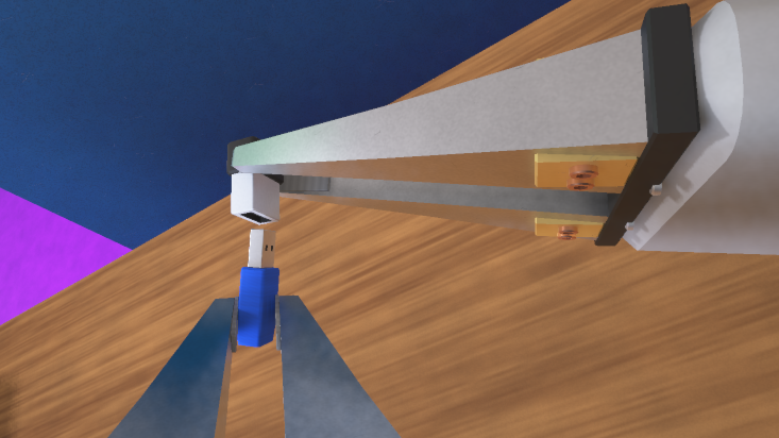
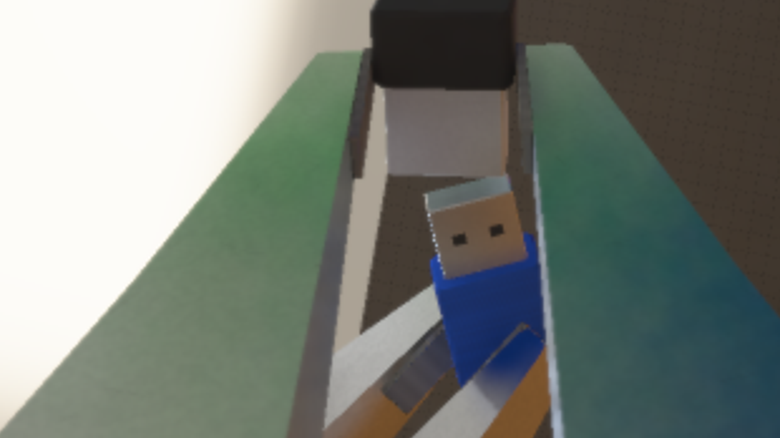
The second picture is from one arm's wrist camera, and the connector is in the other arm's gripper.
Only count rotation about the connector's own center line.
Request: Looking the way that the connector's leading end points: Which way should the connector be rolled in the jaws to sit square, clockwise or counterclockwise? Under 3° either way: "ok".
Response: clockwise
